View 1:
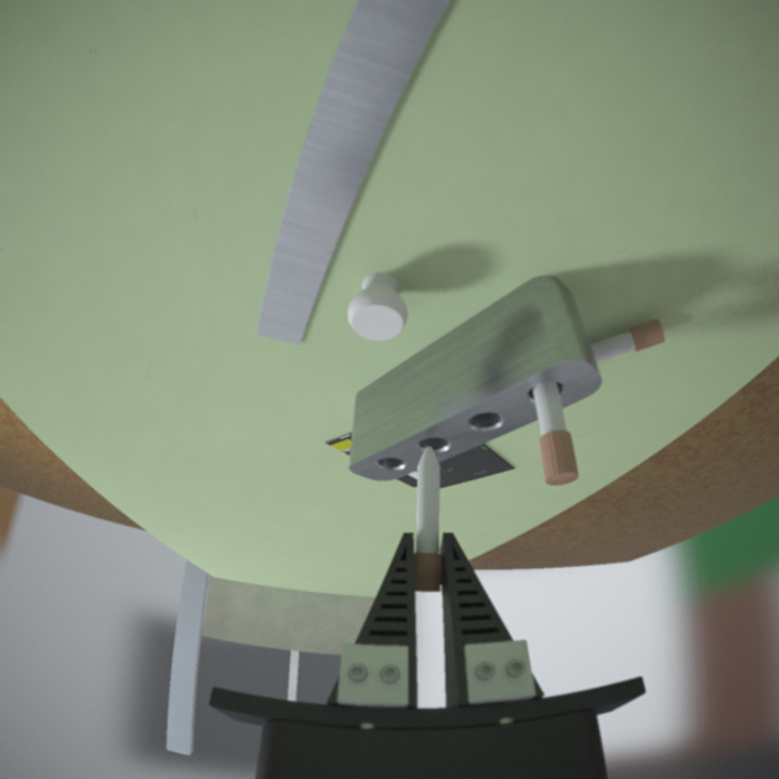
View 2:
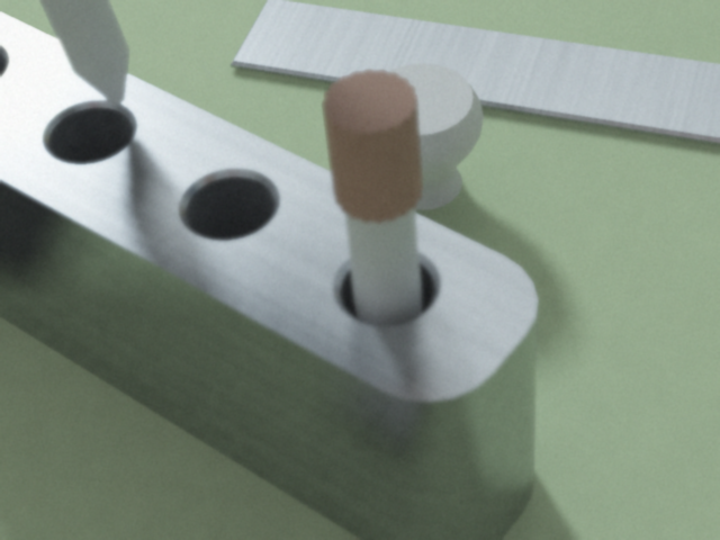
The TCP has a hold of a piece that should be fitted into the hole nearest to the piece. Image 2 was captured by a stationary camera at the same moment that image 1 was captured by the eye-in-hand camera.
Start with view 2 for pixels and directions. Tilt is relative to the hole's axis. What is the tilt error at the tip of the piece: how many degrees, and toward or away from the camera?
2° toward the camera

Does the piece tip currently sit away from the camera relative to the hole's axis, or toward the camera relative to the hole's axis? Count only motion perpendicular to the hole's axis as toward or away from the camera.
away

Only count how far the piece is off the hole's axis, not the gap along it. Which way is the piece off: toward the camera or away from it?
Away from the camera, 1.3 mm.

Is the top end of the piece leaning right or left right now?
Left

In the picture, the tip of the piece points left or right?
right
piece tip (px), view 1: (428, 447)
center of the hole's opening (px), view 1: (433, 445)
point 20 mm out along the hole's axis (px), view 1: (434, 493)
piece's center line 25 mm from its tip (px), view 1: (428, 513)
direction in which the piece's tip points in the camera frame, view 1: [0.04, -0.89, 0.45]
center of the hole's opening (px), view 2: (89, 131)
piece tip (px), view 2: (117, 99)
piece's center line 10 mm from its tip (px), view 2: (93, 43)
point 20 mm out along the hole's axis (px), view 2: (56, 15)
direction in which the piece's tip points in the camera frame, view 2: [0.20, 0.66, 0.73]
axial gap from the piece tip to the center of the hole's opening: 3.1 mm
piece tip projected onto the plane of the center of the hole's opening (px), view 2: (122, 116)
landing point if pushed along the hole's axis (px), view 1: (428, 440)
